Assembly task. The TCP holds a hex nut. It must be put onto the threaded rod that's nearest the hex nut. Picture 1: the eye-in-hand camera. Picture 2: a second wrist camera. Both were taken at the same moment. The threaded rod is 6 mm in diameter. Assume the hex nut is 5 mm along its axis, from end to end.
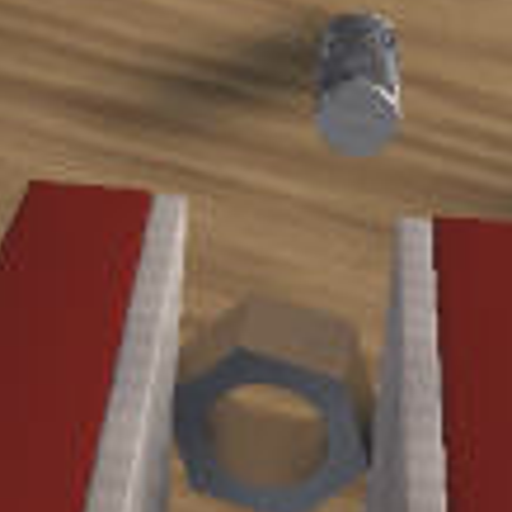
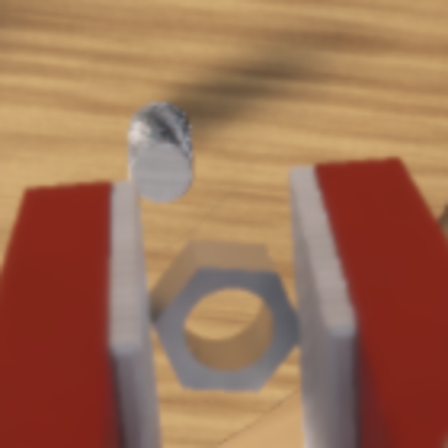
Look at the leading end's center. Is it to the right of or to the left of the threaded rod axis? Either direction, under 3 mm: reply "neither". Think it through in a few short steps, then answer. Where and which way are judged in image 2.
Leading end at (218, 299), threaded rod at (161, 174)
Gap along the axis ≈ 26.7 mm
Pushed straight on, it lands at (203, 163)
Its miss has a component of 42.9 px to the right
Scale that way ≈ 11.22 px/mm
Offset = 42.9 / 11.22 = 3.8 mm
Final answer: right
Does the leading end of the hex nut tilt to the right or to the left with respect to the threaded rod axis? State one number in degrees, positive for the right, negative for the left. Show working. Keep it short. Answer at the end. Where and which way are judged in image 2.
Leading end at (218, 299)
10 mm back along its center line: (240, 363)
If it were straight, that would be at (226, 366)
The difference has a component of 14.3 px to the right
At about 14.71 px/mm, that's 14.3 / 14.71 = 1.0 mm
Its tail end leans asin(1.0 / 10) = 6° that way, so its leading end points to the left
Final answer: -6
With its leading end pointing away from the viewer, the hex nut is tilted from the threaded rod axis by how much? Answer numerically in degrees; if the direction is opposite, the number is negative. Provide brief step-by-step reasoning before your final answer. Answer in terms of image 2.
If it were straight, the hex nut would be seen about 27° from end-on
It's seen about 27° from end-on
Its tail end leans 27 - 27 = 0°
Final answer: 0
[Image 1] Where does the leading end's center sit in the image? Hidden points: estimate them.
(281, 374)
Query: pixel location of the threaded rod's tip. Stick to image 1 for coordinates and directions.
(357, 120)
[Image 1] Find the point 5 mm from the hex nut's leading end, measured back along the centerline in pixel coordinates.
(266, 435)
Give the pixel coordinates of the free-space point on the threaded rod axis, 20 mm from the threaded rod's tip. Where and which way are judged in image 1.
(354, 295)
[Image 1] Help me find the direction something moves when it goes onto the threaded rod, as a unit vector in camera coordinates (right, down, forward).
[0.04, -0.37, 0.93]
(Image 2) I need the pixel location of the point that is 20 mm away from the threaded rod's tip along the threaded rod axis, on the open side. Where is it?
(165, 272)
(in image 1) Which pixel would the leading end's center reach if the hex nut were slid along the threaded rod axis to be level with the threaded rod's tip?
(301, 125)
